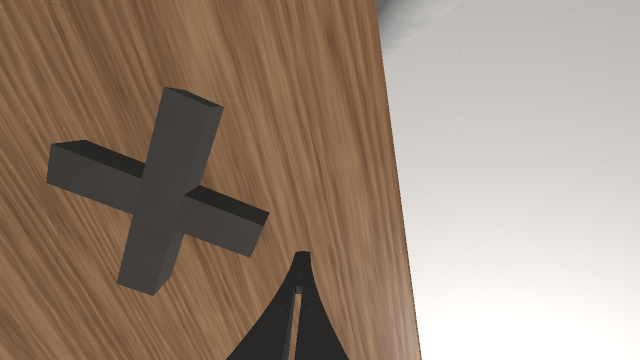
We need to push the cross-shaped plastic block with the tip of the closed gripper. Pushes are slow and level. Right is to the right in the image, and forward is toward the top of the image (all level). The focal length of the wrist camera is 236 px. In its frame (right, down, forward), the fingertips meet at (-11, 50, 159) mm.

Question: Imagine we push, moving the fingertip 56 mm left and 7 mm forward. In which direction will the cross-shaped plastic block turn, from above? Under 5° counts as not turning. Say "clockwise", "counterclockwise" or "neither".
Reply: clockwise

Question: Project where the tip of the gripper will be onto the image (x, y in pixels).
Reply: (218, 245)

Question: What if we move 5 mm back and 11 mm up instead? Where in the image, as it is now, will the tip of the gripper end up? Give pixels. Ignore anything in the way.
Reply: (302, 271)

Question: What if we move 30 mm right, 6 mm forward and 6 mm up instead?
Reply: (348, 252)

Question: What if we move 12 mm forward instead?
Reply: (302, 238)

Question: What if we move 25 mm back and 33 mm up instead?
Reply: (300, 326)
